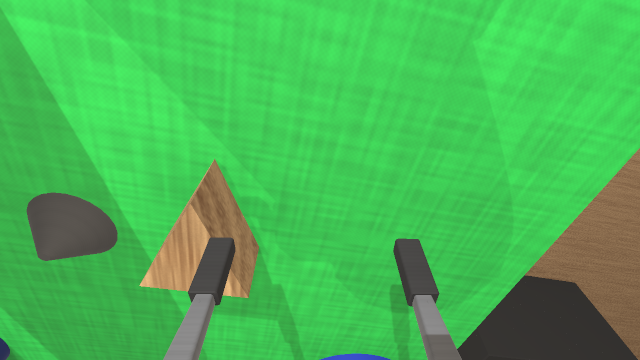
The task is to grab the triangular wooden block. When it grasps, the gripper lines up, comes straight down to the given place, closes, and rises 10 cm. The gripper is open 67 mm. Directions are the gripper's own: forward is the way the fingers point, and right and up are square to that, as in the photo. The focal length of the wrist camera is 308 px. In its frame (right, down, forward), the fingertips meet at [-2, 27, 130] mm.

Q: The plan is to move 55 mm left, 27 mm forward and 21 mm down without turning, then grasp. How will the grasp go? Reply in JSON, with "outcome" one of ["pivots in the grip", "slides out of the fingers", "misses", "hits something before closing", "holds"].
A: {"outcome": "holds"}

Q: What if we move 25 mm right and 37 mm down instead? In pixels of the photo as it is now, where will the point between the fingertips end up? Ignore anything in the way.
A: [365, 297]

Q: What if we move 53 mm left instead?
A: [187, 243]

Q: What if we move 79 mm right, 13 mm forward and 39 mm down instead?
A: [464, 279]

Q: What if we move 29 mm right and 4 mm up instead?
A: [385, 237]

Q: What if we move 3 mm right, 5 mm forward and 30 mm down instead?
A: [320, 280]

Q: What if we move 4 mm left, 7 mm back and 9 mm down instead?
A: [305, 271]
